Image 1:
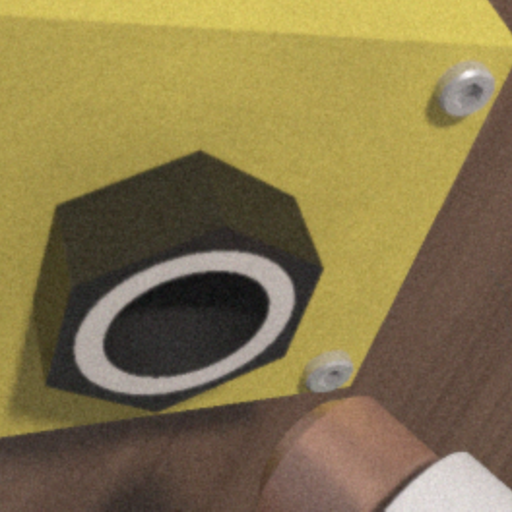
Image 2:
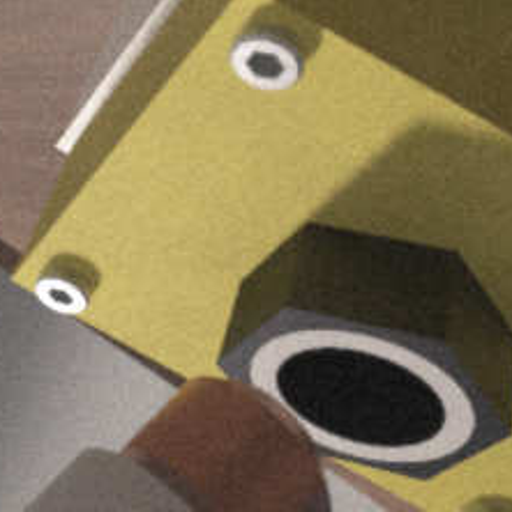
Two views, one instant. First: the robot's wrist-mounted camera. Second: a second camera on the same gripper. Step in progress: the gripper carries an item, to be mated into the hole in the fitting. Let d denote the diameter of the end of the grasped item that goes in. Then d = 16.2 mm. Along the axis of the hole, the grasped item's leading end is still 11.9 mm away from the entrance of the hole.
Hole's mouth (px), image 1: (189, 325)
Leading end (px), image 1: (303, 448)
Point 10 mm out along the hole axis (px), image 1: (212, 410)
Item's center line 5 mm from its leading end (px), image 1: (337, 480)
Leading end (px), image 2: (270, 433)
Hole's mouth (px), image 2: (358, 398)
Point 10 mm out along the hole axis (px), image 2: (340, 492)
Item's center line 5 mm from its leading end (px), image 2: (234, 473)
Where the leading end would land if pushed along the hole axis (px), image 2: (297, 321)
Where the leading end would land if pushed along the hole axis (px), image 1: (271, 353)

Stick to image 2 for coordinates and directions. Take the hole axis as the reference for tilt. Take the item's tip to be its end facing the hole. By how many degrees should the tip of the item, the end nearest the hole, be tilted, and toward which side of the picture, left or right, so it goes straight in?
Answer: 24° to the left

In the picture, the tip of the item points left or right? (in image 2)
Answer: right

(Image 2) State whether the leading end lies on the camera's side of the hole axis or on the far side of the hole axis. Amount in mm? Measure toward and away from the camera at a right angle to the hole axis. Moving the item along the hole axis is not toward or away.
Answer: 10.1 mm to the camera's side

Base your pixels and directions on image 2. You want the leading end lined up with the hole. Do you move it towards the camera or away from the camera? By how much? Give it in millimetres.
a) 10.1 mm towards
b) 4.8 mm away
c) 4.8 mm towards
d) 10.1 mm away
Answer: d

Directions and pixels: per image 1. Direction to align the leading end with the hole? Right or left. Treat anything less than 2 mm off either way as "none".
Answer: Left
